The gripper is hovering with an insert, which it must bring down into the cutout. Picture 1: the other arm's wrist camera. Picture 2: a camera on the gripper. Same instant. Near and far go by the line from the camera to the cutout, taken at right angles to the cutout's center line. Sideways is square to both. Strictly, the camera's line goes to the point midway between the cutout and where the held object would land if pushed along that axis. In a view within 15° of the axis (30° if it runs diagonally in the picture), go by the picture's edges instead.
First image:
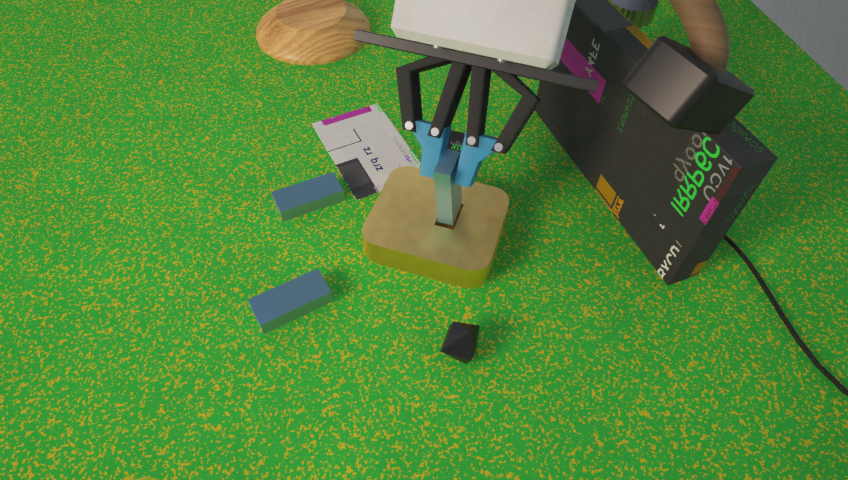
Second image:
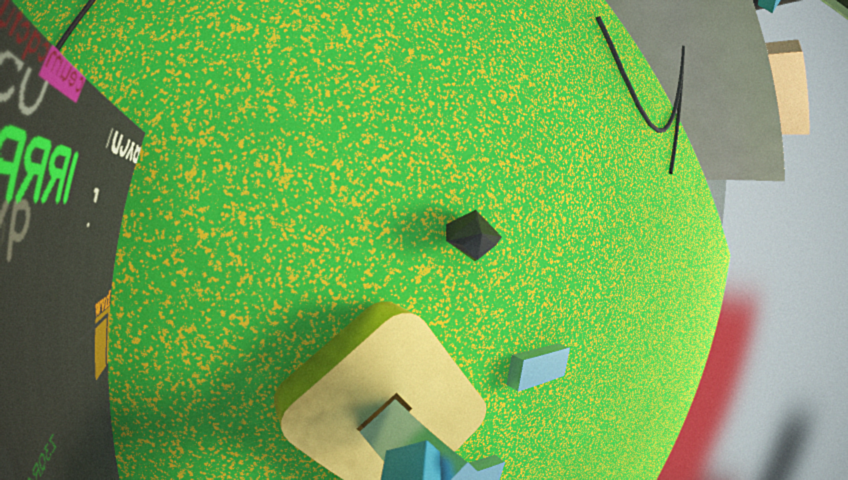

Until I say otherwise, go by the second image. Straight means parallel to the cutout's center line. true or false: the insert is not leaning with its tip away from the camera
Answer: true
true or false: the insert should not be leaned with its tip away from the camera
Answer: false
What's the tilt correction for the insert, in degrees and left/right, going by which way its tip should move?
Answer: 2° right
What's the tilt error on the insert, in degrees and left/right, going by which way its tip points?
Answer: 2° left
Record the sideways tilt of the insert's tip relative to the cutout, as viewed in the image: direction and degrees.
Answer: Left, 2°
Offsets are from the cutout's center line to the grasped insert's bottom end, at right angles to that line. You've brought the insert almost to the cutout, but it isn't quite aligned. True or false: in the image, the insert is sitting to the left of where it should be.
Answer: True
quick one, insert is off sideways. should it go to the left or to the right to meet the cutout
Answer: to the right
